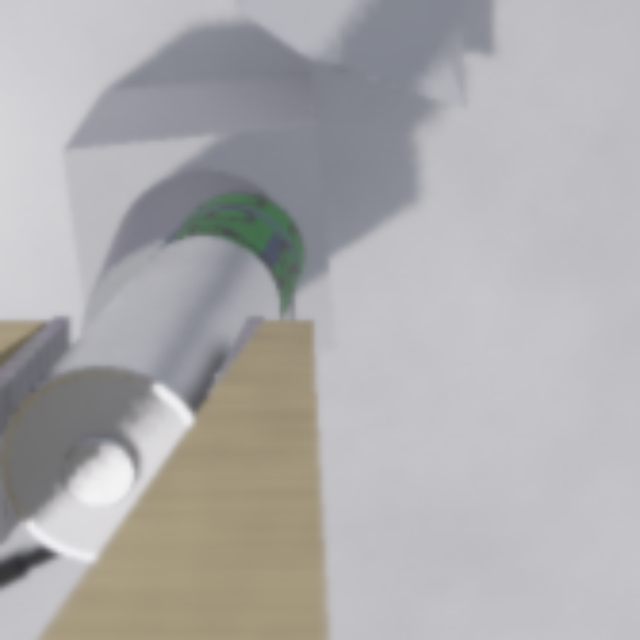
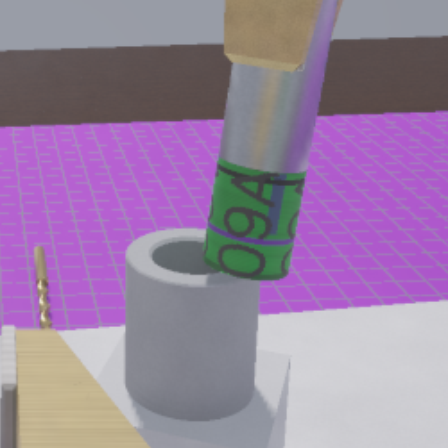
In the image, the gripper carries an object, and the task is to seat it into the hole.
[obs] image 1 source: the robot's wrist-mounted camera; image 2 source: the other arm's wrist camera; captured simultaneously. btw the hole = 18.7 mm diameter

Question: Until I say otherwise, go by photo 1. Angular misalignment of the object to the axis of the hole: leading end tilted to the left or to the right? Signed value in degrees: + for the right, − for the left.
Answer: 9
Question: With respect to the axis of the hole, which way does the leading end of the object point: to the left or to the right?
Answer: right
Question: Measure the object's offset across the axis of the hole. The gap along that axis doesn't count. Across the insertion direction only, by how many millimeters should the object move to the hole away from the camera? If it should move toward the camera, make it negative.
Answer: +14.8 mm
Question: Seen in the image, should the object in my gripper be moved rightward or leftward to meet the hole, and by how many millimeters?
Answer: Leftward, 5.5 mm
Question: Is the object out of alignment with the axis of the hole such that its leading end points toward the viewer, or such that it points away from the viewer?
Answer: away
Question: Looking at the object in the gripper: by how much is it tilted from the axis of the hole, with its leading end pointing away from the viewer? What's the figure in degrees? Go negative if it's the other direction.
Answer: 3
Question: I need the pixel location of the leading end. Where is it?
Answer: (240, 254)
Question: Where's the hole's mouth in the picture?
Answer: (189, 336)
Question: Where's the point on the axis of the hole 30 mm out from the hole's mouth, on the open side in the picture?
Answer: (170, 441)
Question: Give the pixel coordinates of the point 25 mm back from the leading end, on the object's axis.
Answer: (202, 313)
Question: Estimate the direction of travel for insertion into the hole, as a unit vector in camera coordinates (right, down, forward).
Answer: [-0.16, -0.19, 0.97]
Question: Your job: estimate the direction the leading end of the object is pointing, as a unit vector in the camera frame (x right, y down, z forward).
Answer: [-0.01, -0.12, 0.99]
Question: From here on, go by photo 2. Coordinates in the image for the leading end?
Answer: (244, 265)
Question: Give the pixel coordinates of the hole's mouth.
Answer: (192, 254)
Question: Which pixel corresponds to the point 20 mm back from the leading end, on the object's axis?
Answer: (259, 176)
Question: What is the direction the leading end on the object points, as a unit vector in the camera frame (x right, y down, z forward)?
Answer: [-0.11, 0.97, 0.20]
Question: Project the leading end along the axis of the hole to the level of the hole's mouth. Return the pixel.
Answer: (244, 280)
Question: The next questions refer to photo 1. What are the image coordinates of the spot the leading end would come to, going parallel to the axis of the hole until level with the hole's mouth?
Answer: (241, 245)
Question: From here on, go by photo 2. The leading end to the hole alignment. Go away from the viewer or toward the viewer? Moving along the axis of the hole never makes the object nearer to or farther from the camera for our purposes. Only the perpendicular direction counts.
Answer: away
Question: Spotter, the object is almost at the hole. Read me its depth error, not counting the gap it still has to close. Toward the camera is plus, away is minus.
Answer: +11.0 mm
